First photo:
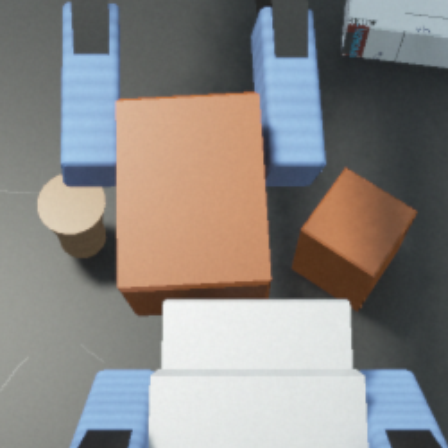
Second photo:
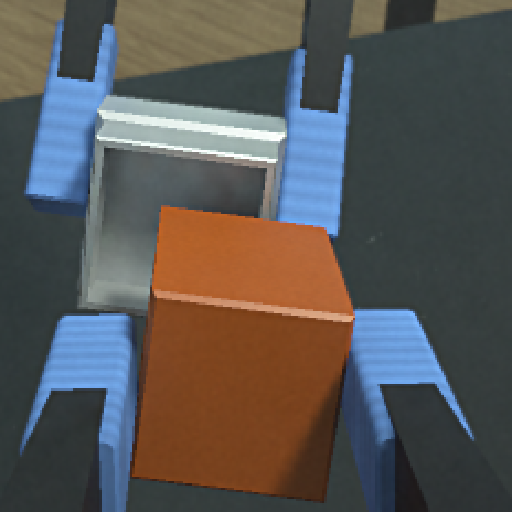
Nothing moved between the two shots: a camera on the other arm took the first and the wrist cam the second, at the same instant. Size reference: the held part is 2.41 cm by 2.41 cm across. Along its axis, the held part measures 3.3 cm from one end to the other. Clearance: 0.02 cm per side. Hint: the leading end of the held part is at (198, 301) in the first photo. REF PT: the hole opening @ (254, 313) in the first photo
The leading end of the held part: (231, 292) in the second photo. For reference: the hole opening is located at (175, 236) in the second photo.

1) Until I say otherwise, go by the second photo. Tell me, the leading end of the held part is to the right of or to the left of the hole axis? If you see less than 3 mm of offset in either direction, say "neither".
right
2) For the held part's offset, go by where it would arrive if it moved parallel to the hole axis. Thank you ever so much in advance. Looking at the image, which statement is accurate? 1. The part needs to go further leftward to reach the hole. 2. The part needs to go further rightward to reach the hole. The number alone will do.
1
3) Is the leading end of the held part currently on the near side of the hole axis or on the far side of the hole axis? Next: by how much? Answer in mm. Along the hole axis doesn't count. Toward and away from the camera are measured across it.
6 mm to the far side
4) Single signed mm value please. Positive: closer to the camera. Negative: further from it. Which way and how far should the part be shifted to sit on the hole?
6
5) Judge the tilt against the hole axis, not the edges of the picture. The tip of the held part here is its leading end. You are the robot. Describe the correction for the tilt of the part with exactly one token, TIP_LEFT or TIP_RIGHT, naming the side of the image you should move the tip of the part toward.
TIP_RIGHT
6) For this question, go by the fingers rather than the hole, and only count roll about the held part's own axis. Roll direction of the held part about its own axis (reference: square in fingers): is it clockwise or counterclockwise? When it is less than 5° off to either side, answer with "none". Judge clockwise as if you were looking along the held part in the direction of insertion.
clockwise
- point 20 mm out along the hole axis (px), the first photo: (253, 194)
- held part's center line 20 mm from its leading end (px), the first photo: (194, 188)
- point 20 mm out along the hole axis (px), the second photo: (165, 284)
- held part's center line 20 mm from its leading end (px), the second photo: (236, 352)
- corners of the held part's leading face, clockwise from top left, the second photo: (165, 209), (319, 229), (297, 374), (145, 354)
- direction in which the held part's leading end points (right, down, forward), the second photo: [0.02, -0.16, 0.99]
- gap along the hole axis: 3 mm
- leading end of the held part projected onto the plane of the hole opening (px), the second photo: (232, 285)
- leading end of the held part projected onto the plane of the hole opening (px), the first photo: (198, 319)
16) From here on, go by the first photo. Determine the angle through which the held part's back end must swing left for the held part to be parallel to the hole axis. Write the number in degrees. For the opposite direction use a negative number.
-3
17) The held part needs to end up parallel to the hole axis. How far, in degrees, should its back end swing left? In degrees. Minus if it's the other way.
-3
